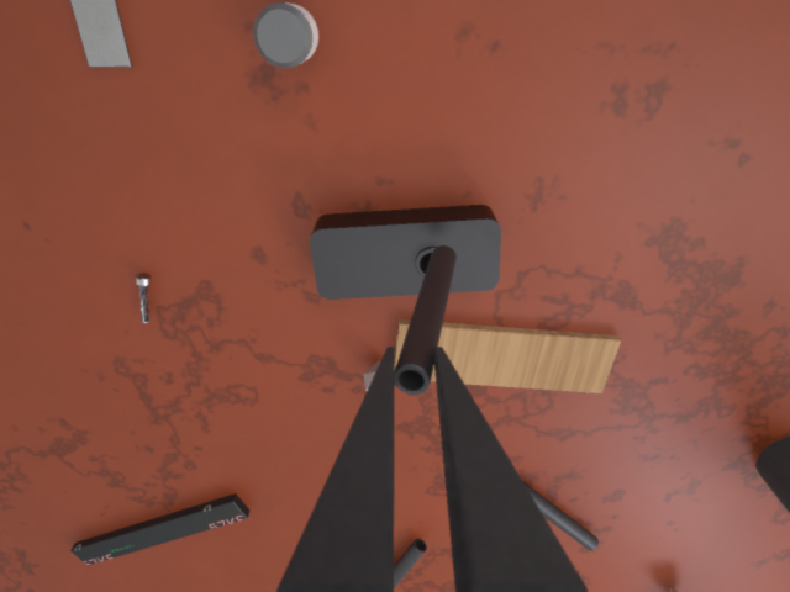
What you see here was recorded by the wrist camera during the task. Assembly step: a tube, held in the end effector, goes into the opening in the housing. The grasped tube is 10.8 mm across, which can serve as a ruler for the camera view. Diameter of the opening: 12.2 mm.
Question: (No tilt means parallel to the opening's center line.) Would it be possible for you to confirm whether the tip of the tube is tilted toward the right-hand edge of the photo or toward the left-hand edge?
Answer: It is tilted toward the right-hand edge.
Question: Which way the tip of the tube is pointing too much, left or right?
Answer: It points too much to the right.
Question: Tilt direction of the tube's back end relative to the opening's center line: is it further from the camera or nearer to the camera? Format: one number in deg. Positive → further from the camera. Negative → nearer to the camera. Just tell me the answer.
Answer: -2
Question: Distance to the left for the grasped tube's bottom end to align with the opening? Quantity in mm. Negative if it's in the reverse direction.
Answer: 5.6
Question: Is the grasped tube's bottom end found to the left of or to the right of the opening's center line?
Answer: Right
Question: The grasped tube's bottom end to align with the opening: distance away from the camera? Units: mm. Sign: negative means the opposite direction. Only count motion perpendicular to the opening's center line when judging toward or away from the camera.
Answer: 11.1
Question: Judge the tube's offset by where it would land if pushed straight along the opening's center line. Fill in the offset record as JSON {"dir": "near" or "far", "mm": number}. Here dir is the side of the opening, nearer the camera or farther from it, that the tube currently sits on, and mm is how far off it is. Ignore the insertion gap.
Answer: {"dir": "near", "mm": 11.1}
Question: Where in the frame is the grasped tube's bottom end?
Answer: (443, 257)
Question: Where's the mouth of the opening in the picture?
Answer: (432, 264)
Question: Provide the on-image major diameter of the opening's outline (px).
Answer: 26 px
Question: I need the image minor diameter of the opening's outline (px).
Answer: 23 px
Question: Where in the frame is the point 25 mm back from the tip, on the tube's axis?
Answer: (436, 283)
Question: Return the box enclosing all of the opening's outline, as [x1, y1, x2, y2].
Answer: [419, 252, 445, 275]
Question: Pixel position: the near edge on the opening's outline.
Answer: (430, 252)
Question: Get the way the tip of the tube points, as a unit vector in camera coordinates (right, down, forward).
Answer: [0.19, -0.48, 0.86]
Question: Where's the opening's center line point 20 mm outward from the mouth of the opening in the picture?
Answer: (435, 283)
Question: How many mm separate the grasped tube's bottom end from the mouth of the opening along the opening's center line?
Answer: 18.2 mm
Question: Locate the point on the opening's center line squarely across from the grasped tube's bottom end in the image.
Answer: (434, 282)
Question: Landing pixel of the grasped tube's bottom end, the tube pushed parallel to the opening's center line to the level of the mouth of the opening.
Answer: (440, 240)
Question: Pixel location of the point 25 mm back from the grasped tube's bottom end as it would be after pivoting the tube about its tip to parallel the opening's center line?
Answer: (449, 284)
